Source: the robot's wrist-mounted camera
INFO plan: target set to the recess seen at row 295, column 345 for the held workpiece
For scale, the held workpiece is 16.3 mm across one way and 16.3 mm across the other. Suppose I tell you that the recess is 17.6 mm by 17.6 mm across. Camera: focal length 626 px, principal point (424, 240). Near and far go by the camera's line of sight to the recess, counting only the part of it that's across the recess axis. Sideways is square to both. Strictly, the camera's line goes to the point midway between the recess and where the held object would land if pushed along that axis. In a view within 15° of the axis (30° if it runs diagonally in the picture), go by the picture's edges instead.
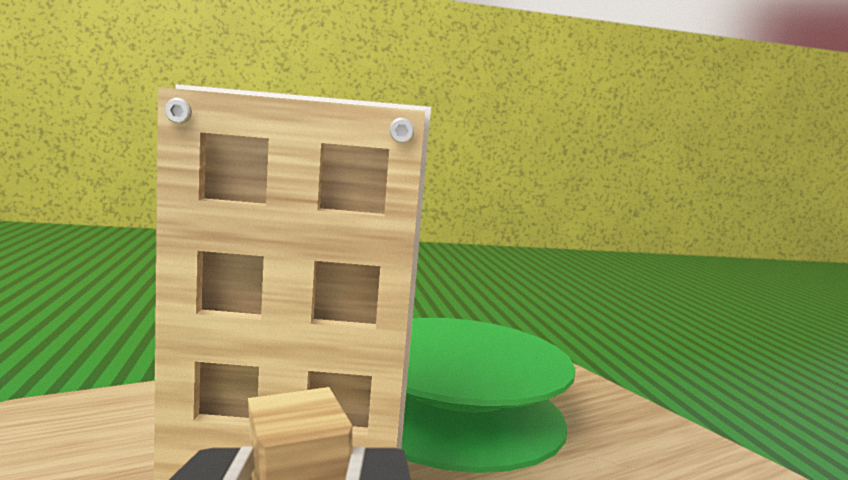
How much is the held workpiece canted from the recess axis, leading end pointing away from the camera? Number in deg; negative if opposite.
11
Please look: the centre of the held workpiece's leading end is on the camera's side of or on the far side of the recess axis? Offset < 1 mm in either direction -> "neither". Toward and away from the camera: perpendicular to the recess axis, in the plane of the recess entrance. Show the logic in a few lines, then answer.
Leading end at (290, 428), recess at (345, 295)
Gap along the axis ≈ 42.7 mm
Pushed straight in, it lands at (323, 354)
Its miss has a component of 63.5 px away from the camera
Scale that way ≈ 3.53 px/mm
Offset = 63.5 / 3.53 = 18.0 mm
Answer: far side
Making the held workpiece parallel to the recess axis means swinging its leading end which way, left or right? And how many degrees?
17° right
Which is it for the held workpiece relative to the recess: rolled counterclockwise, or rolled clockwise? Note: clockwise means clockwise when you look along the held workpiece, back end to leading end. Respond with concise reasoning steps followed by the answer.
Across its leading end, its midline runs from (254, 434) to (324, 423)
Matched to the recess, that would run from (254, 431) to (324, 426)
So it's rolled about 5° counterclockwise
Answer: counterclockwise
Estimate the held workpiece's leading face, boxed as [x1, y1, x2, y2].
[252, 390, 325, 467]
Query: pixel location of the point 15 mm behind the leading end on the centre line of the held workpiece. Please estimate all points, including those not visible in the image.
(302, 461)
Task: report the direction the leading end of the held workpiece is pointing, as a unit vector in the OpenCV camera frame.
[-0.35, -0.12, 0.93]
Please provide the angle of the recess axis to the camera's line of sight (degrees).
17
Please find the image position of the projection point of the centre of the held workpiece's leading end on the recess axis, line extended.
(319, 351)
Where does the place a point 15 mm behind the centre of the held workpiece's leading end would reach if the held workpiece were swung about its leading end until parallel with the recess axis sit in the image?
(272, 467)
